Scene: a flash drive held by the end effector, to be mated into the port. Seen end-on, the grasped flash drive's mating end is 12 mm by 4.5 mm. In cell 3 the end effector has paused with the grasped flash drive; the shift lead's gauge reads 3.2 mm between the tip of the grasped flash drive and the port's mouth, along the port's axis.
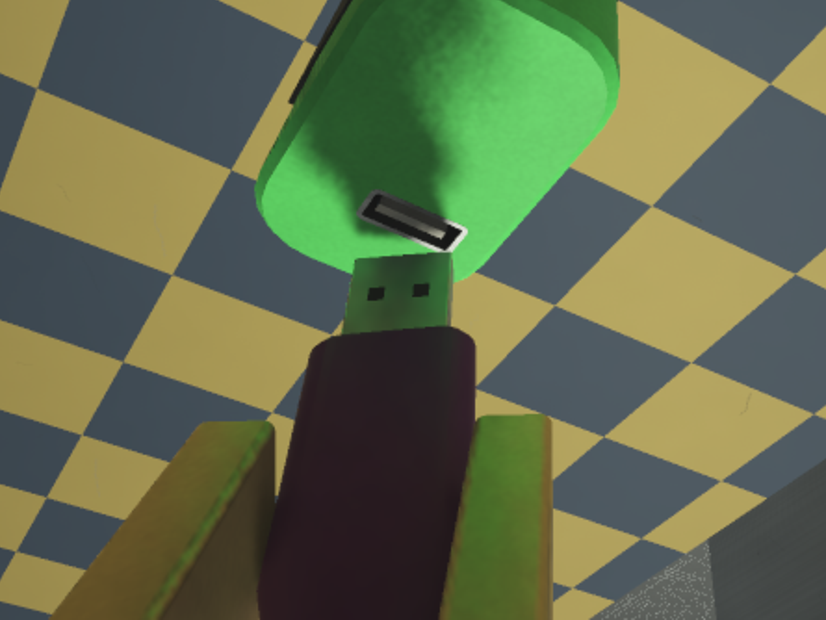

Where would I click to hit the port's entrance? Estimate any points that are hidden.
[412, 222]
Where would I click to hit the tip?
[405, 265]
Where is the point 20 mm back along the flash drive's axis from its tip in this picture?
[386, 423]
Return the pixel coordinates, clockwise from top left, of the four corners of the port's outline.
[376, 192], [463, 230], [446, 251], [360, 214]
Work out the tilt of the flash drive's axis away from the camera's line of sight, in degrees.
50°
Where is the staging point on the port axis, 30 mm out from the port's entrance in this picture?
[345, 475]
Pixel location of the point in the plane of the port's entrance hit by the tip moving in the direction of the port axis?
[410, 244]
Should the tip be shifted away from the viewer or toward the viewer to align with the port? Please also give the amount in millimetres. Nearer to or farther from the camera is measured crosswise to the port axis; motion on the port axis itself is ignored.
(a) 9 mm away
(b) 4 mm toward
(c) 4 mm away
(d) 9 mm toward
b
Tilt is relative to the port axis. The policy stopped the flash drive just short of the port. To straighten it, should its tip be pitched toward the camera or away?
Its tip should be pitched toward the camera.
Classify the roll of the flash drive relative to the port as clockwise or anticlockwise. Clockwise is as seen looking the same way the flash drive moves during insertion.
anticlockwise
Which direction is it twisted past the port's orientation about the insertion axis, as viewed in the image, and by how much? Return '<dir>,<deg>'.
counterclockwise,32
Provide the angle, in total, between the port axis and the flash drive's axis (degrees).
7°
